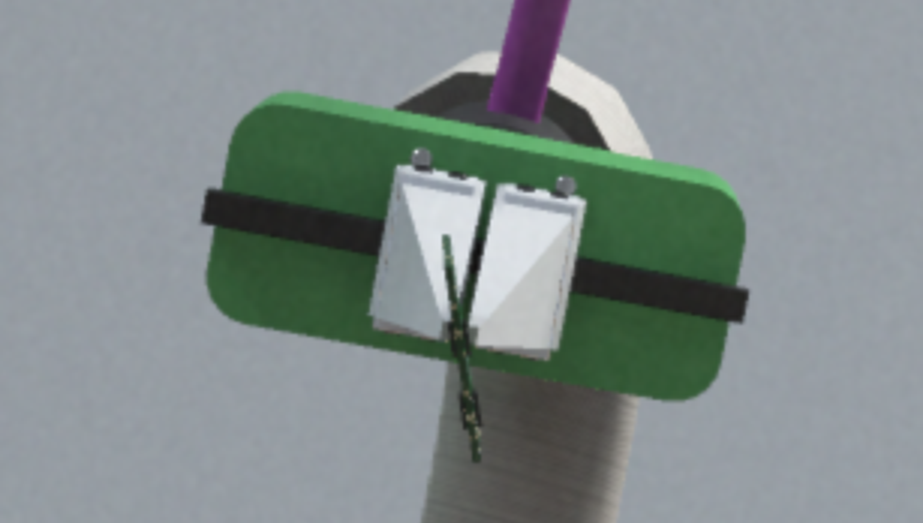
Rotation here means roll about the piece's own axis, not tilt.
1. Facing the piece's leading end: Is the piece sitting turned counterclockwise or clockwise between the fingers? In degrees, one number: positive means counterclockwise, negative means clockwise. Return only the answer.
19

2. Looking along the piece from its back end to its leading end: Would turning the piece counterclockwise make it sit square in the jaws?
yes
